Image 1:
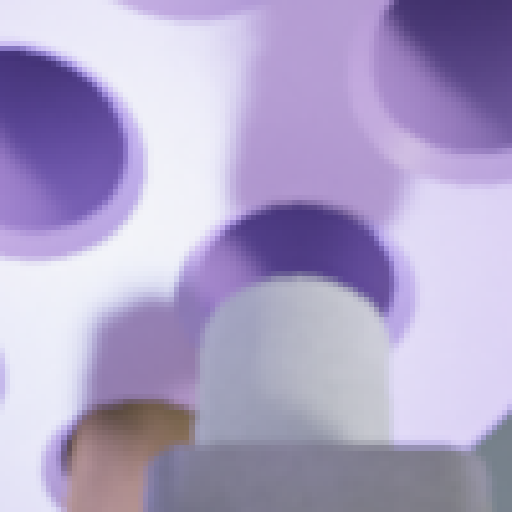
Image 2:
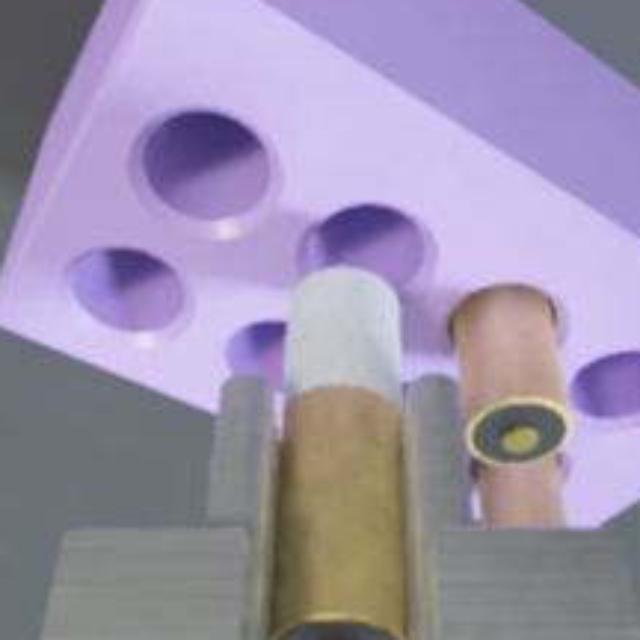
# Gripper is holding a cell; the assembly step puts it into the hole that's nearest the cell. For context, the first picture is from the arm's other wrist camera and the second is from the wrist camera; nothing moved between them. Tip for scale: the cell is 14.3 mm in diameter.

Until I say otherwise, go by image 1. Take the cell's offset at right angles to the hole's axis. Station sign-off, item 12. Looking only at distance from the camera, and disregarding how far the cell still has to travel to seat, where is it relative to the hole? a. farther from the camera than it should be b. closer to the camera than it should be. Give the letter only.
b
